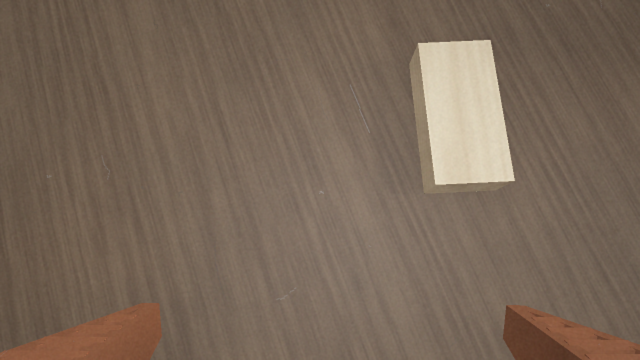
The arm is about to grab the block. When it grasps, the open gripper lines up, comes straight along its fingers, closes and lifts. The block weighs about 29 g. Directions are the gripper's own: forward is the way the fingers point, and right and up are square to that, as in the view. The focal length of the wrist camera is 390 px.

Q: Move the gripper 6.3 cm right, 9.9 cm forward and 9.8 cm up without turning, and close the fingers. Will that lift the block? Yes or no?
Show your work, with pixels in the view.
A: Open fingertips: [363, 15] and [562, 15]
Their height above the table: 2.7 cm
Way in: clear.
Between the pads: nothing. They close 1.2 cm to the side of it.
Answer: No

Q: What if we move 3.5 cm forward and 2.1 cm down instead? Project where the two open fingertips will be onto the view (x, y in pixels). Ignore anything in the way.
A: [203, 319] and [455, 321]

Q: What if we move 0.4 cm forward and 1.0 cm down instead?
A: [168, 344] and [495, 346]

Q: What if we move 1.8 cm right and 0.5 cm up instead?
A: [225, 304] and [572, 305]

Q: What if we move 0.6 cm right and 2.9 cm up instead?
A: [174, 217] and [538, 219]

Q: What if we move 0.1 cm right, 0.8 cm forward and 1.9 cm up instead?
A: [169, 243] and [500, 244]
